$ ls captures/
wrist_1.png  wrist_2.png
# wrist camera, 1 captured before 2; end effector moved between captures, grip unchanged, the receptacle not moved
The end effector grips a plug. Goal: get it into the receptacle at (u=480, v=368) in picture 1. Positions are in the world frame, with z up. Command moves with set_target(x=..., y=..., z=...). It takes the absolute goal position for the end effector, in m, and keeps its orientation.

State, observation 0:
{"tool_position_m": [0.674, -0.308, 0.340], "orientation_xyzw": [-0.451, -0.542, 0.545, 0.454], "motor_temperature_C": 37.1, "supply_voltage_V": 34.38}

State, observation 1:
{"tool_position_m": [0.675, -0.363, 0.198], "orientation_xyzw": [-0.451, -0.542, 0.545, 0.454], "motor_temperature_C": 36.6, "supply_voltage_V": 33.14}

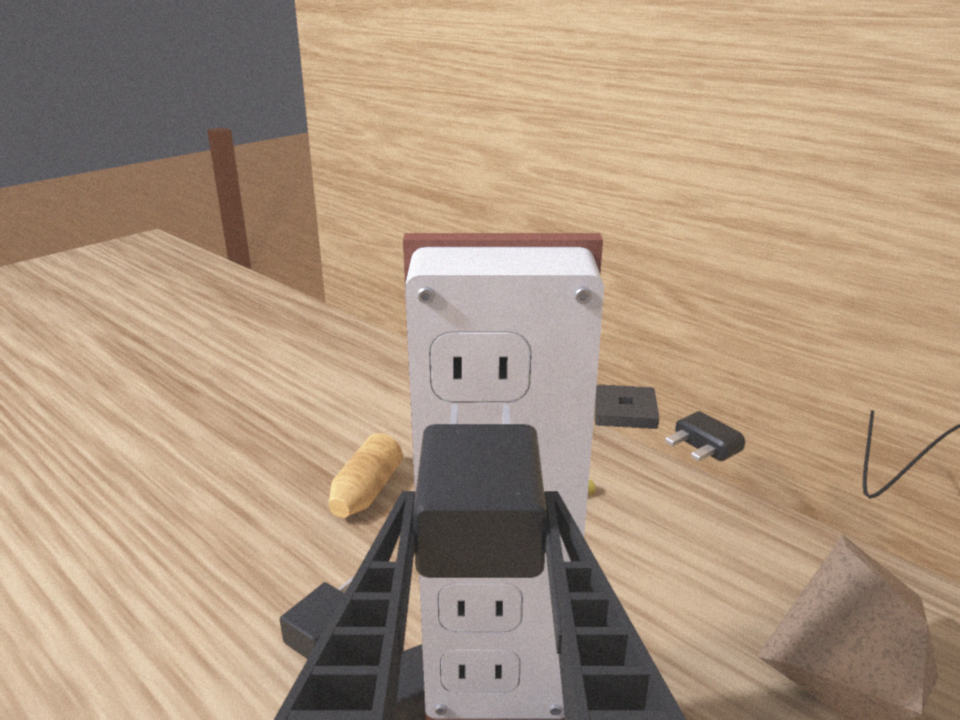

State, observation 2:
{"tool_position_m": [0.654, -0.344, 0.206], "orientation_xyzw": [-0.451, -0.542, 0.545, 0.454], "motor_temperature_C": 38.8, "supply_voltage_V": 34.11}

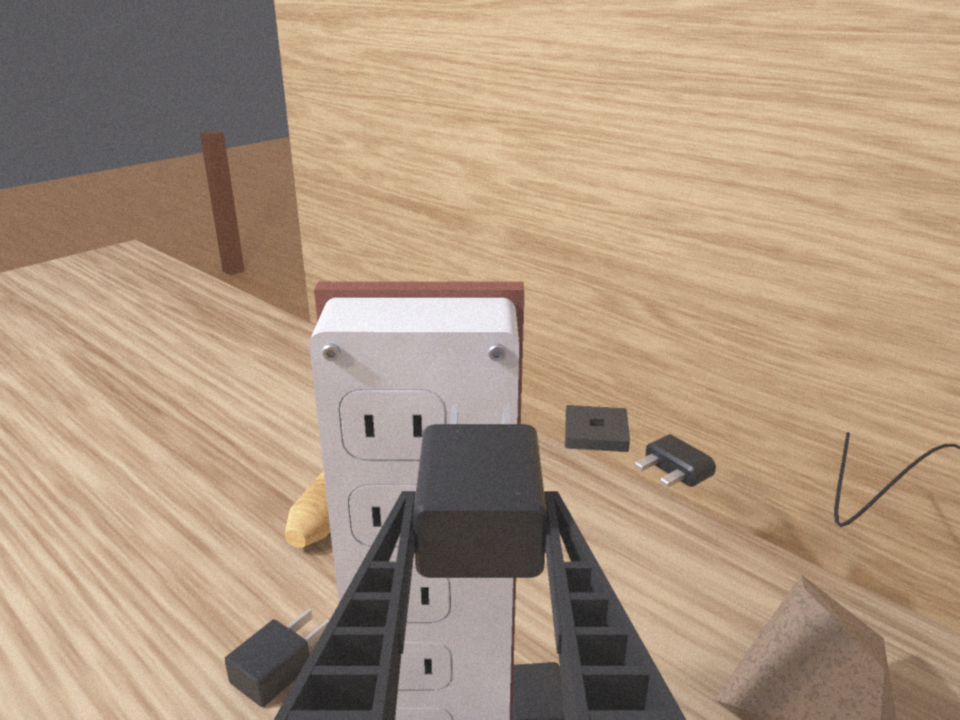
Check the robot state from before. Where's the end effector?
[0.654, -0.344, 0.206]
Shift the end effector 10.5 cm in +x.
set_target(x=0.759, y=-0.344, z=0.206)
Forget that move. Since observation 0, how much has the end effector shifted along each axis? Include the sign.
[-0.020, -0.036, -0.134]
